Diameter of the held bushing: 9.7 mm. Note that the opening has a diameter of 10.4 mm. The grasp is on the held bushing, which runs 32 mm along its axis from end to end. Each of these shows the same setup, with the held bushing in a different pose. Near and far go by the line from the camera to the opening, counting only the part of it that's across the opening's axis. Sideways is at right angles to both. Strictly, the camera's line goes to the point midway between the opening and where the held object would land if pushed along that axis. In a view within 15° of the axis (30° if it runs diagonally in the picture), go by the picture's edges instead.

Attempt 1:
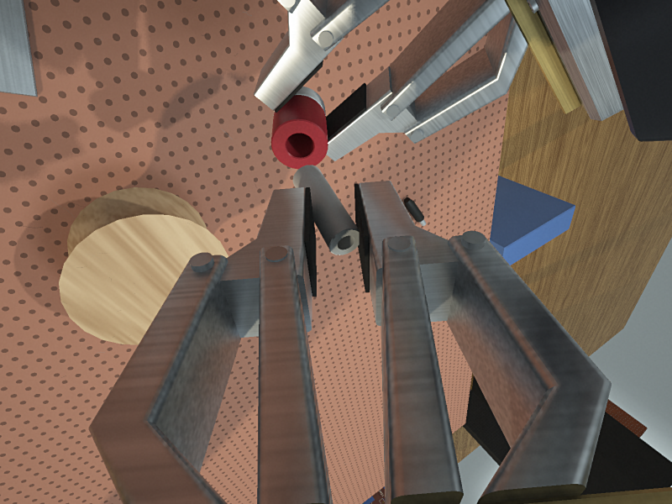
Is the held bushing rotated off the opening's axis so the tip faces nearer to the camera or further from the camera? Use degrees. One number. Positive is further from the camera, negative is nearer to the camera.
2.7

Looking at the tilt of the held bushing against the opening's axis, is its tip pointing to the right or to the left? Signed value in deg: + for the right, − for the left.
-18.8

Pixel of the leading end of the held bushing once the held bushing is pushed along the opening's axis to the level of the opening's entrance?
(306, 137)

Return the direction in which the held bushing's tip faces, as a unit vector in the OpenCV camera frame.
[-0.39, -0.69, 0.61]

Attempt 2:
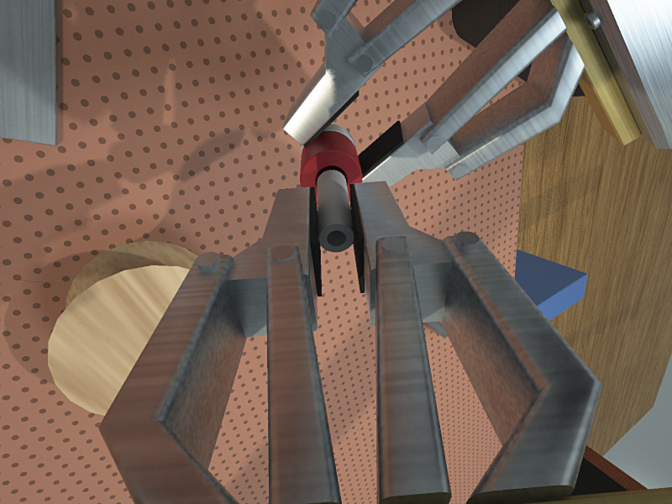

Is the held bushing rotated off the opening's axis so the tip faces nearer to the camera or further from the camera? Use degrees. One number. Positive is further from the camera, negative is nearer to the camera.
0.0

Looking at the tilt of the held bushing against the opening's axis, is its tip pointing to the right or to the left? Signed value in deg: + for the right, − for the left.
0.0

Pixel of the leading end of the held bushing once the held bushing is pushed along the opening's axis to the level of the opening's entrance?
(331, 181)

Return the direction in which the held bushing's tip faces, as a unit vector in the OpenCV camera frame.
[-0.06, -0.63, 0.78]

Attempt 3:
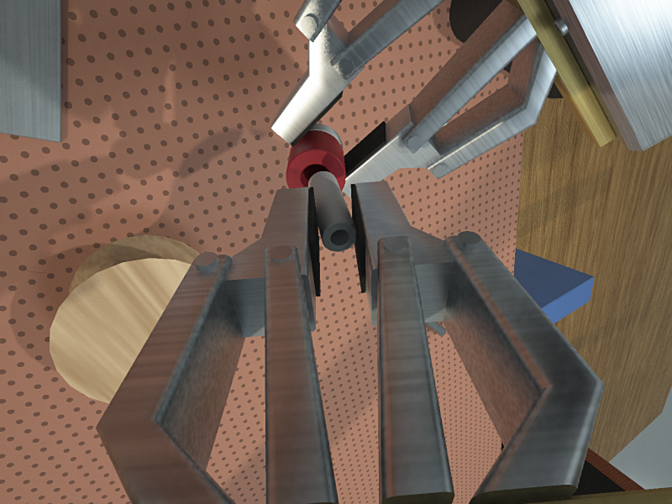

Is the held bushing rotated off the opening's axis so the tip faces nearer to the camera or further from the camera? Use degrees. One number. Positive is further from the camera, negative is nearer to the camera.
1.5

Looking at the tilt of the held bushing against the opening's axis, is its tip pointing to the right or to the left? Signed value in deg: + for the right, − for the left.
-8.4

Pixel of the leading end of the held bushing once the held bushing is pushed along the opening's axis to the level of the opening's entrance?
(322, 174)

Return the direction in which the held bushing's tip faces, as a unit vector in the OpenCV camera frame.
[-0.18, -0.60, 0.78]

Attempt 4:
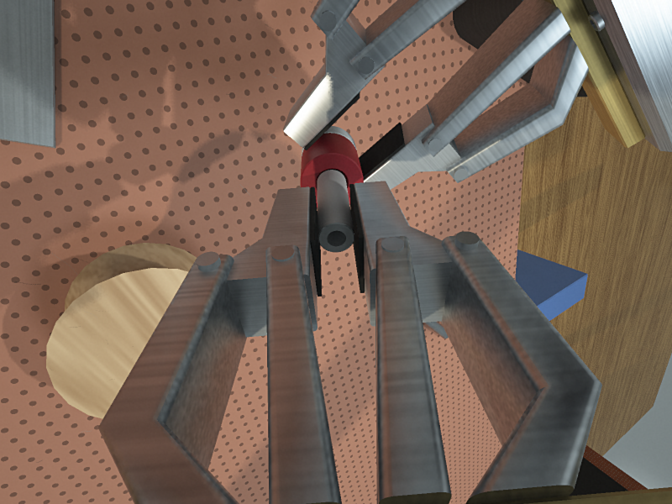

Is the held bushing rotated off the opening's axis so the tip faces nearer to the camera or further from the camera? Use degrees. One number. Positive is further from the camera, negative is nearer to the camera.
-0.1

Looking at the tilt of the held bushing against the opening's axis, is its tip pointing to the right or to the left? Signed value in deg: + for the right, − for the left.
0.0

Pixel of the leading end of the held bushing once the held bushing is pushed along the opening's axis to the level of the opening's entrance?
(331, 183)

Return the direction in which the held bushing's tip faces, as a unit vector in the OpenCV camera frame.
[-0.06, -0.63, 0.78]

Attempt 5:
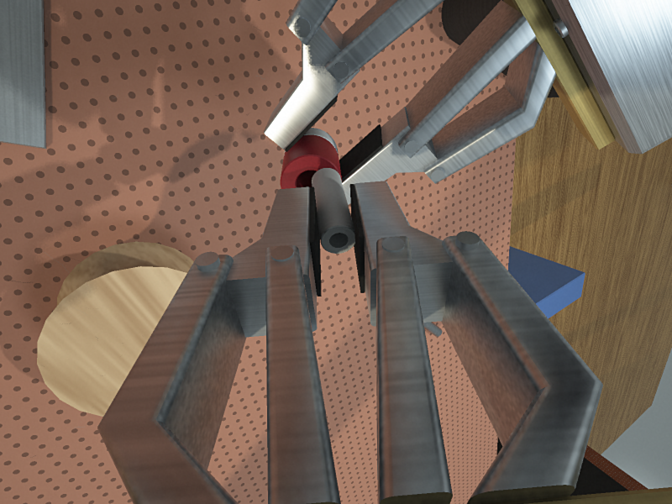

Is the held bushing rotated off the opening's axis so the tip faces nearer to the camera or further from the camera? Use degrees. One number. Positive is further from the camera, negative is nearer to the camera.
-2.7

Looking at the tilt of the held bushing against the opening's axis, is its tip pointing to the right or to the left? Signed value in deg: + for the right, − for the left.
-4.3

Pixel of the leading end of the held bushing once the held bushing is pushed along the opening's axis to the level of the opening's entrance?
(326, 176)

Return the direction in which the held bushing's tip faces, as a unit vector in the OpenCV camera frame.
[-0.13, -0.66, 0.74]

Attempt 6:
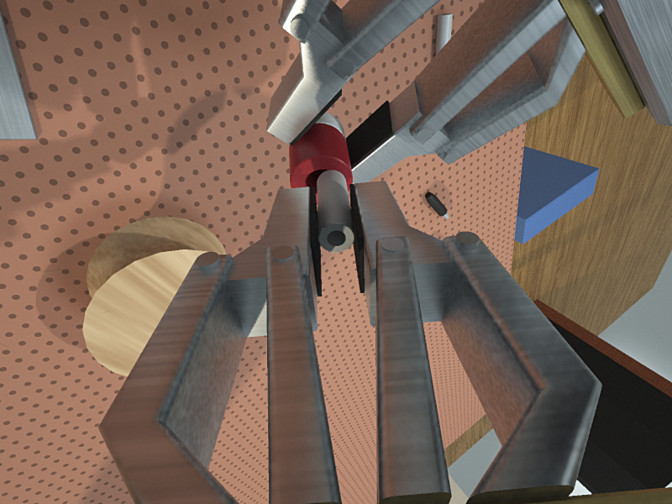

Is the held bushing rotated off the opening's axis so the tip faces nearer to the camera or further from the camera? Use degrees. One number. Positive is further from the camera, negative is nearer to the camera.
14.2

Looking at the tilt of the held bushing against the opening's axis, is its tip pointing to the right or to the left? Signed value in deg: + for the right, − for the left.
1.5

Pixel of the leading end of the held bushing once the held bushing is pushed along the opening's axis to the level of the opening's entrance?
(331, 180)

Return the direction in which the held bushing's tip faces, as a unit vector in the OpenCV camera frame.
[-0.06, -0.63, 0.78]

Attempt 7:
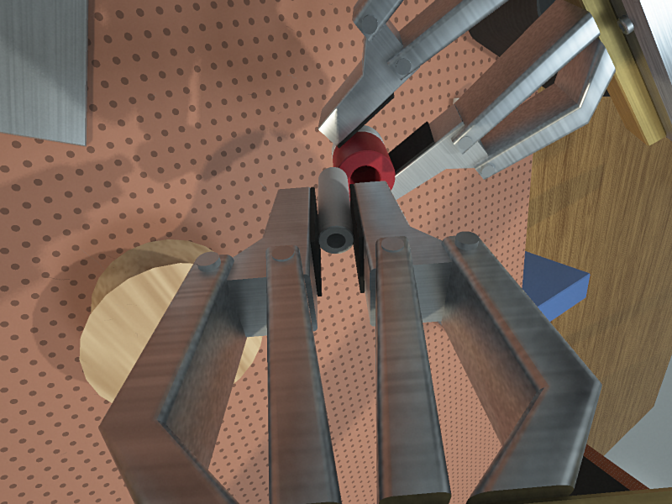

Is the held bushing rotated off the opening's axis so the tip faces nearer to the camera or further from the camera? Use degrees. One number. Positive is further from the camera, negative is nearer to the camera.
-3.3

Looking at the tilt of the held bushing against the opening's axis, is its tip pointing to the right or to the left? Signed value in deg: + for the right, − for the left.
1.6

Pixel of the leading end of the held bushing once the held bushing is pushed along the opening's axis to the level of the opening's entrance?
(332, 173)

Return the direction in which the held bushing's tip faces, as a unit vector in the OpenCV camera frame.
[-0.04, -0.67, 0.74]

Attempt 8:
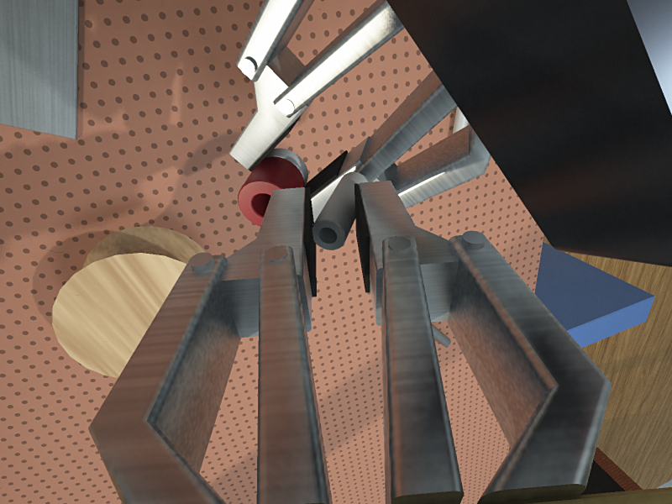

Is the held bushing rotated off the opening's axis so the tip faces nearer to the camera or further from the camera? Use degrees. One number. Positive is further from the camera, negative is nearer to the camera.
2.2

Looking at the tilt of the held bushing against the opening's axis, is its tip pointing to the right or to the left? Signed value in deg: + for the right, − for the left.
8.2

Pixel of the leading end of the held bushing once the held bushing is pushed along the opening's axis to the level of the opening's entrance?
(354, 184)

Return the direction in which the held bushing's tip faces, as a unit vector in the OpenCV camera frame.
[0.25, -0.58, 0.77]
